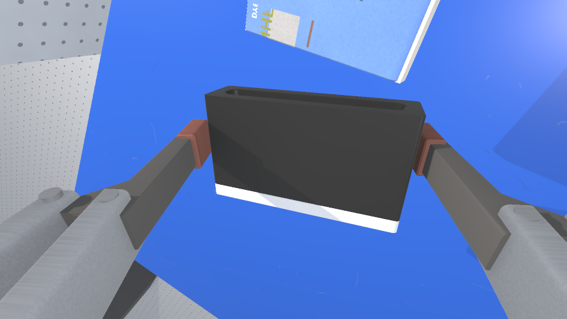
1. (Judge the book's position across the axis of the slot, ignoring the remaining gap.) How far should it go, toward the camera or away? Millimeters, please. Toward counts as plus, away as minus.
+8.0 mm
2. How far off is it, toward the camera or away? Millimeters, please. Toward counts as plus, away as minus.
-8.0 mm
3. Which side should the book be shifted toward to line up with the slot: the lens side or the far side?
the lens side
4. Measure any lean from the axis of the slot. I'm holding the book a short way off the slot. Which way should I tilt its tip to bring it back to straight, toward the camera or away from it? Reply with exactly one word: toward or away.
toward
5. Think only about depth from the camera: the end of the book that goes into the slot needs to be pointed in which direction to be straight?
Toward the camera
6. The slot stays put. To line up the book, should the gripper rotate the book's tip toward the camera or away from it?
Rotate the tip 7° toward the camera.
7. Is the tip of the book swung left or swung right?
It's swung left.
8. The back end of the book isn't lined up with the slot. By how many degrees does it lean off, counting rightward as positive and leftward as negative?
+10°
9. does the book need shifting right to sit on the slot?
no
